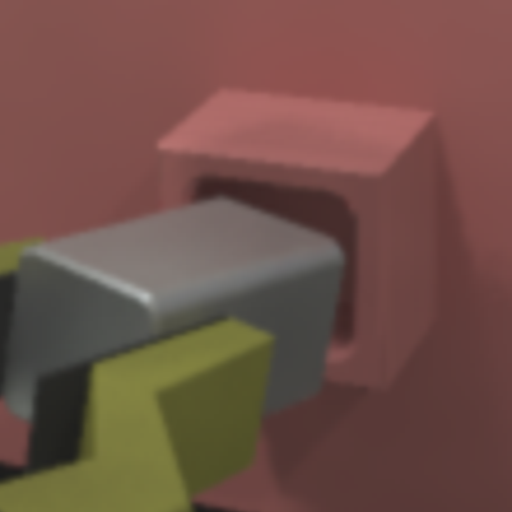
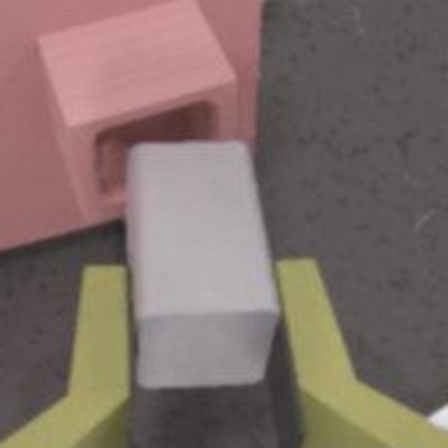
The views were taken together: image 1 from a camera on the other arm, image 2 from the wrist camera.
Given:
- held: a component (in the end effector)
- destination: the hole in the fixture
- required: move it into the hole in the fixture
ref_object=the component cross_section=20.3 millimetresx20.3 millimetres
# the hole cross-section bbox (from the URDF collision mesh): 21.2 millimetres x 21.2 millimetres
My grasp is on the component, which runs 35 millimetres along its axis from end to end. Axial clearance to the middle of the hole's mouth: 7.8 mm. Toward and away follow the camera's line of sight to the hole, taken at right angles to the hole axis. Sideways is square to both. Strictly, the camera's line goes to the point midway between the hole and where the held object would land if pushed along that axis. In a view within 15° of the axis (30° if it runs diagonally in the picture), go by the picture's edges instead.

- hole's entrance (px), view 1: [269, 268]
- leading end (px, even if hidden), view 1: [266, 295]
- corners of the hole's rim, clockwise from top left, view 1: [187, 179], [350, 200], [352, 358], [193, 331]
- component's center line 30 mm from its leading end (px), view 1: [106, 347]
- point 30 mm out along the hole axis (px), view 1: [172, 375]
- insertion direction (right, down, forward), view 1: [0.45, -0.33, 0.83]
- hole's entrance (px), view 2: [157, 154]
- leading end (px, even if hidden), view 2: [186, 183]
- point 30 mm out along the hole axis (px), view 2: [217, 295]
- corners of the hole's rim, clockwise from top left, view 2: [93, 134], [213, 100], [213, 171], [104, 204]
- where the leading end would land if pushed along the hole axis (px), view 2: [171, 149]
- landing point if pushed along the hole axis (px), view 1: [289, 269]
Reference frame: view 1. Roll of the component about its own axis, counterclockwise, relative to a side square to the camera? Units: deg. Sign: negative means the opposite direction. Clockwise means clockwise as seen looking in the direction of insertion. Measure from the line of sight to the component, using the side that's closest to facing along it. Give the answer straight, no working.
-34
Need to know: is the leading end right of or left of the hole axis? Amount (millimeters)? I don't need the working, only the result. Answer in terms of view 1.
right, 2.0 mm
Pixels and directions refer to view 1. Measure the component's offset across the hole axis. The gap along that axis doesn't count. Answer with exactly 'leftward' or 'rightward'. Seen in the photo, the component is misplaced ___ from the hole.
rightward
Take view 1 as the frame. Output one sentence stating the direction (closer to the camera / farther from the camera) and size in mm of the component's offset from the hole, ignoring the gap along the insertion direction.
The component is 1.8 mm closer to the camera.
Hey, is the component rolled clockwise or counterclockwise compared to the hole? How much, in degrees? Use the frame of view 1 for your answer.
clockwise, 6°
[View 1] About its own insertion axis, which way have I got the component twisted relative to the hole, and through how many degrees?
Clockwise, through 6 degrees.
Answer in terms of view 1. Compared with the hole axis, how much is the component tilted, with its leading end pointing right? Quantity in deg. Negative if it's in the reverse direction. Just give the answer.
18
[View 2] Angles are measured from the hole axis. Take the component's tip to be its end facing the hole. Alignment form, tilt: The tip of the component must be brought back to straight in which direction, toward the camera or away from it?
The tip must be brought back 14° toward the camera.
